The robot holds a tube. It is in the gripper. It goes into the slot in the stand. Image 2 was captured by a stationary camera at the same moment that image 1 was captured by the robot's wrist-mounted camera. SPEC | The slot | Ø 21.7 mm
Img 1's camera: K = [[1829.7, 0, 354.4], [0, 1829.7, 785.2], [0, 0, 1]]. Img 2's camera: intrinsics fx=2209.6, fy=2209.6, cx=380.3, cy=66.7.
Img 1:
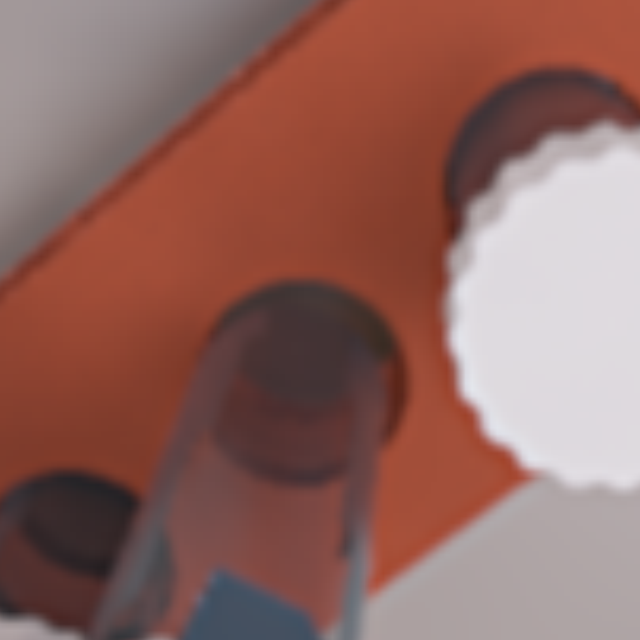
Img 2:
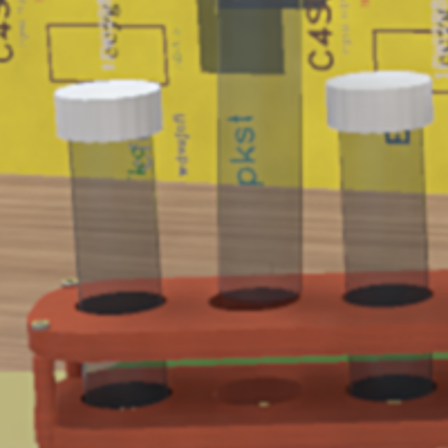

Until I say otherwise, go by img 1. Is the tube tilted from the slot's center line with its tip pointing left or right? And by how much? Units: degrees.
3 deg right
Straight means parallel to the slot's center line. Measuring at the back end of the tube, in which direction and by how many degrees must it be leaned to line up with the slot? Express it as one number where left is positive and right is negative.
-3°
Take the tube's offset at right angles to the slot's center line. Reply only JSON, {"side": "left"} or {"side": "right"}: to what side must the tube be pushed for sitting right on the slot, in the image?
{"side": "right"}
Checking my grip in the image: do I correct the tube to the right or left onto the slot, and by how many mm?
Right, 1.2 mm
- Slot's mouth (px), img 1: (302, 385)
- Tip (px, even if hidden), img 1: (289, 398)
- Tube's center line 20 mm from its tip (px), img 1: (272, 468)
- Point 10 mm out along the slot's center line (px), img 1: (300, 416)
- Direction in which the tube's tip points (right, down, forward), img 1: [0.05, -0.50, 0.86]
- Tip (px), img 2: (260, 293)
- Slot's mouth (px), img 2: (253, 299)
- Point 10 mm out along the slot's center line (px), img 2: (251, 257)
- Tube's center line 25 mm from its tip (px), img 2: (259, 189)
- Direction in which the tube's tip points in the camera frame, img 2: [-0.01, 0.98, 0.18]
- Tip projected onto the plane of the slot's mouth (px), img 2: (260, 299)
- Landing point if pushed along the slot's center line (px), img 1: (290, 394)
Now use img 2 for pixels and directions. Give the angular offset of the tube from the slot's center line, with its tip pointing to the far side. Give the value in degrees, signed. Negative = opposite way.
1
